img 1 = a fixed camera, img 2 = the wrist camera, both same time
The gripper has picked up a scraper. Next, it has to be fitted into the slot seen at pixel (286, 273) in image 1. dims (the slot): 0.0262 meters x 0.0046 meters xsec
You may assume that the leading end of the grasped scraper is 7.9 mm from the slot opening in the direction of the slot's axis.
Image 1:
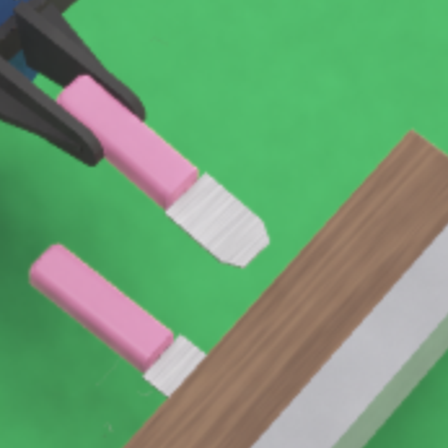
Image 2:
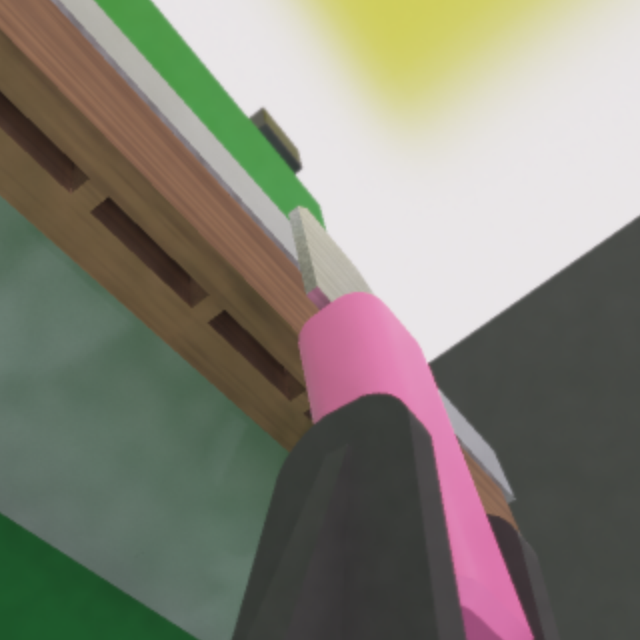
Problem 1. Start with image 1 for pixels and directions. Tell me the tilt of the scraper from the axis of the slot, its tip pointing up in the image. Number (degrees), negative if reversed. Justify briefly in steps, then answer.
Tip at [256, 255]
50 mm back along its center line: [162, 174]
If it were straight, that would be at [157, 179]
The difference has a component of 6.9 px up in the image
At about 2.63 px/mm, that's 6.9 / 2.63 = 2.6 mm
Its tail end leans asin(2.6 / 50) = 3° that way, so its tip points down in the image
=> -3
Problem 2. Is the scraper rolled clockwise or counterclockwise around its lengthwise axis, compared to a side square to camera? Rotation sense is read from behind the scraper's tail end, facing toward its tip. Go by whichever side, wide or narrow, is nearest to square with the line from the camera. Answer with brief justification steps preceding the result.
Across its tip, its midline runs from [243, 267] to [269, 242]
Square to the camera, that would run from [243, 270] to [269, 239]
So it's rolled about 25° counterclockwise
=> Counterclockwise
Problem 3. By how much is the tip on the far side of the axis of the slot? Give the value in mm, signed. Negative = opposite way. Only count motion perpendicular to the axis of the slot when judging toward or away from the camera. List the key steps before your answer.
Image 1: tip at [256, 255], slot at [286, 273]
Image 2: tip at [330, 240], slot at [152, 255]
Let g be the gap along the axis, d the offset away from image 1's camera, and s the offset downward in image 1
s ≈ 1.2 mm
In image 1 it looks 13.5 mm out along the axis: 0.98 g - 0.18 d = 13.5
In image 2 it looks 31.5 mm across the axis (right is positive): -0.96 d + 0.28 s = 31.5
Solving: g = 7.8 mm, d = -32.5 mm
=> -32.5
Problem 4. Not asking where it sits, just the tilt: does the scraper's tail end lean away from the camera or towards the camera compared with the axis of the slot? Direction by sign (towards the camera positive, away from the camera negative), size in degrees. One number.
-1
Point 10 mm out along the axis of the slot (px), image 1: [267, 259]
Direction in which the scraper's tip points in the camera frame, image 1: [0.72, 0.67, -0.18]
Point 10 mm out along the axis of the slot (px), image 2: [153, 281]
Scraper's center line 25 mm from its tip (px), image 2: [348, 304]
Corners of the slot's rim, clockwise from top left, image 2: [89, 212], [108, 196], [209, 294], [191, 308]
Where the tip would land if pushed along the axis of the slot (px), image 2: [323, 221]
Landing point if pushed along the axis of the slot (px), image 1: [272, 267]
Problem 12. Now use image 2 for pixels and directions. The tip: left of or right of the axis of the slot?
Right
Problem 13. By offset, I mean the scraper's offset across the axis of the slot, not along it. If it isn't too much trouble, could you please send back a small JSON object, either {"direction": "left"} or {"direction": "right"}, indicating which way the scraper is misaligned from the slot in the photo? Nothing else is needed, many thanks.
{"direction": "right"}
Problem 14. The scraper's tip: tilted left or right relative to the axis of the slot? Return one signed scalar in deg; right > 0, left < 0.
1
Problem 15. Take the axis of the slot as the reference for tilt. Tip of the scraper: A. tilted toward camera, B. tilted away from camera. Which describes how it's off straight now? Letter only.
B
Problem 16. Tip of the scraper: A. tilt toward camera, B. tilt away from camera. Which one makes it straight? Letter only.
A
